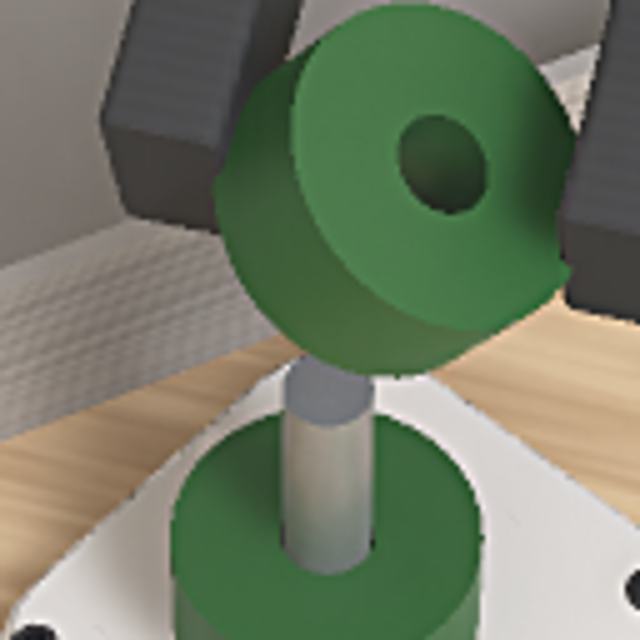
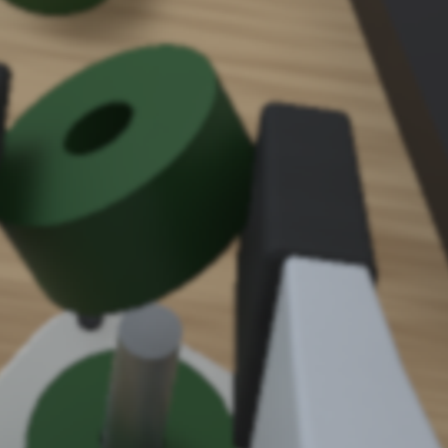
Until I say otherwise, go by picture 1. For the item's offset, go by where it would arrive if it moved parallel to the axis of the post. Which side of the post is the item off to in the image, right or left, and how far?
Right, 2.5 mm

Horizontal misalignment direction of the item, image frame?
right

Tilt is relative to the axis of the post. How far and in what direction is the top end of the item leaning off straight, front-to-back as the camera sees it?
14.5° toward the camera

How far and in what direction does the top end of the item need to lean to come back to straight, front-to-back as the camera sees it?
14.5° away from the camera

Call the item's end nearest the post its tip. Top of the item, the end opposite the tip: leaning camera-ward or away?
Camera-ward

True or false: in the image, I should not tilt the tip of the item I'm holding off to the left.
True

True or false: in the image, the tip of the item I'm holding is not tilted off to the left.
False

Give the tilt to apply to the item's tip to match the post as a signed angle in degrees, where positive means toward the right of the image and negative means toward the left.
+30.0°

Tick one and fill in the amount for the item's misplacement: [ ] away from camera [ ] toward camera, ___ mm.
Away from camera, 1.6 mm

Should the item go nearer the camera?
Yes
